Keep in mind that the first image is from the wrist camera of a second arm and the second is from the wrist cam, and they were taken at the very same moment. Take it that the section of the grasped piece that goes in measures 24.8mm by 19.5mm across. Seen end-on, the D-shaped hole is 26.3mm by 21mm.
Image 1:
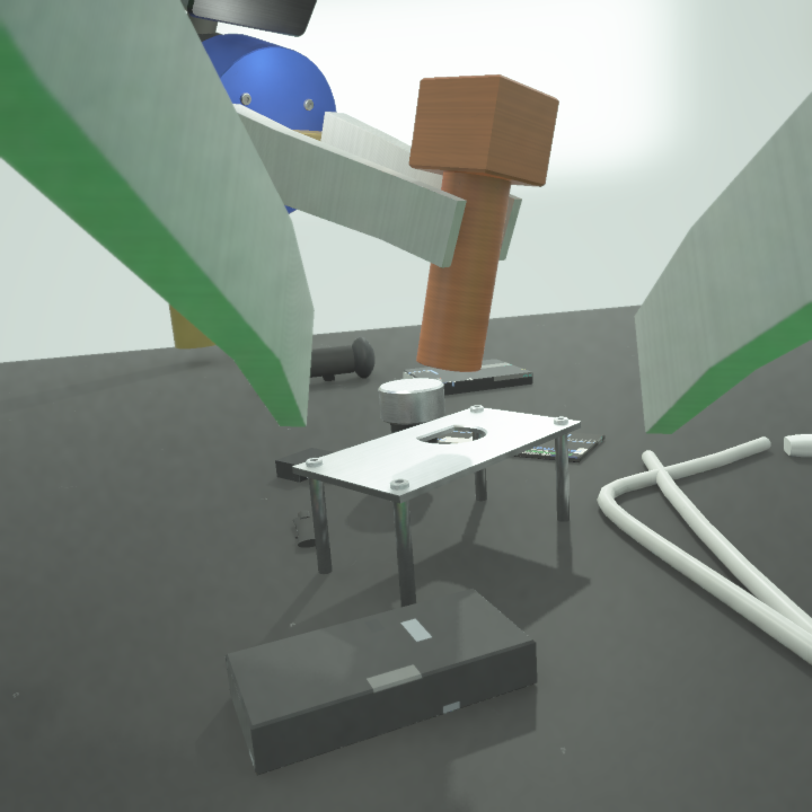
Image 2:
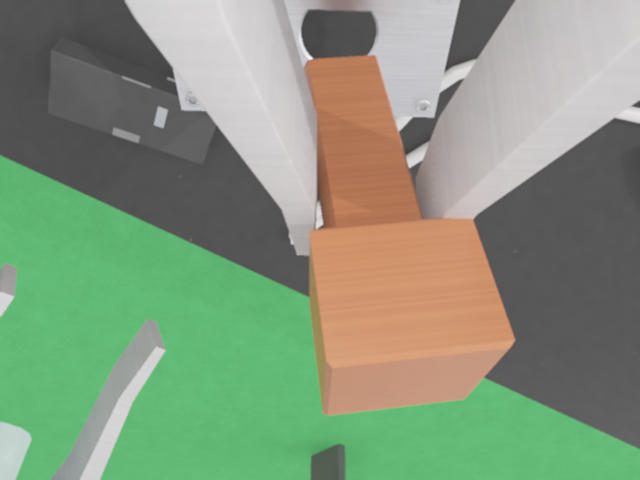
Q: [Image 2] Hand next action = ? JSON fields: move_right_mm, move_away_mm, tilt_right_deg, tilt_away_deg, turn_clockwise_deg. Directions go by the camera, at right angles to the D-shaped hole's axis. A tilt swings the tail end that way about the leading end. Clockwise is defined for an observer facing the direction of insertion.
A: {"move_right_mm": -0.4, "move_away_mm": -0.1, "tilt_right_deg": -8, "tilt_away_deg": -9, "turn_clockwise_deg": 1}

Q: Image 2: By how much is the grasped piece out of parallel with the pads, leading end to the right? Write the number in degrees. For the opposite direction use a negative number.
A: -8.1
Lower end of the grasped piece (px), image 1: (448, 365)
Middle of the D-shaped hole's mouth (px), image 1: (451, 433)
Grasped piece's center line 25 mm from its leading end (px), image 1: (458, 298)
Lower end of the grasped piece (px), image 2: (340, 75)
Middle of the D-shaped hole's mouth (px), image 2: (338, 34)
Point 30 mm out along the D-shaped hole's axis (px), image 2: (339, 81)
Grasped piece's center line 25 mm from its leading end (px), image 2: (353, 133)
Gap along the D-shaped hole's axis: 26.7 mm
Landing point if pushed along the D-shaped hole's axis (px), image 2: (339, 35)
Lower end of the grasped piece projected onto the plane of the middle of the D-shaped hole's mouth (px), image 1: (452, 433)
